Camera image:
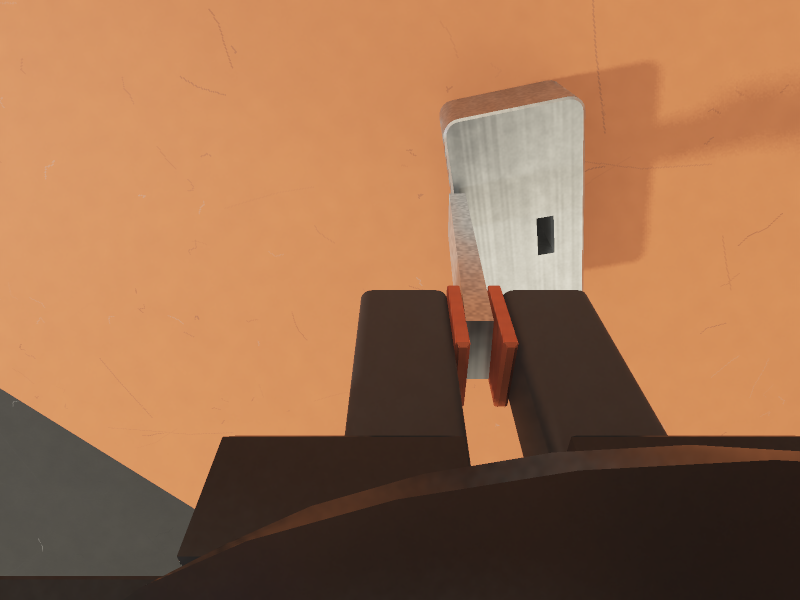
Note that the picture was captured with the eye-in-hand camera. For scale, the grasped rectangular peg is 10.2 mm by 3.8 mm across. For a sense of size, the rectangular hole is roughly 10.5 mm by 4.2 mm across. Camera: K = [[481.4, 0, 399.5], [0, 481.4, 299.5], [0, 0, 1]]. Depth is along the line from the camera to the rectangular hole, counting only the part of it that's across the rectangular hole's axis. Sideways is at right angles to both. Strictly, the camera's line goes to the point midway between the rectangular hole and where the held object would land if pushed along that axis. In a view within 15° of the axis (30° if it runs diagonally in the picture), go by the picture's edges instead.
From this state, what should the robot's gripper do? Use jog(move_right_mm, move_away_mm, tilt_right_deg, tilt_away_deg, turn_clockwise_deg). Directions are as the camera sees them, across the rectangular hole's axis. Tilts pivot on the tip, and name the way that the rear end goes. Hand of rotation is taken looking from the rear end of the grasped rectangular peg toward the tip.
jog(18.2, 16.0, 0, 4, -10)

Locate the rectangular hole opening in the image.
(545, 235)

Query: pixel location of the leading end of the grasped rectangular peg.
(456, 213)

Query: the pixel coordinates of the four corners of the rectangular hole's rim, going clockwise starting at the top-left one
(536, 218), (553, 215), (554, 252), (538, 255)

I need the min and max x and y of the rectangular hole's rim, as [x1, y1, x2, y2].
[536, 215, 554, 255]

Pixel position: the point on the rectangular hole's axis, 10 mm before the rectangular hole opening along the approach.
(555, 254)

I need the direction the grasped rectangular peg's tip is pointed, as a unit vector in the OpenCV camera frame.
[0.05, -0.50, 0.86]

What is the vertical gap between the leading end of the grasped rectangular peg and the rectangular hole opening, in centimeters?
0.25 cm

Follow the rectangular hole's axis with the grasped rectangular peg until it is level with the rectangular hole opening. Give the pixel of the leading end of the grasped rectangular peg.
(455, 209)

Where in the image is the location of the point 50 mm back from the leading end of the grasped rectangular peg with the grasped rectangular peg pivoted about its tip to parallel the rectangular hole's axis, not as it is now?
(482, 345)
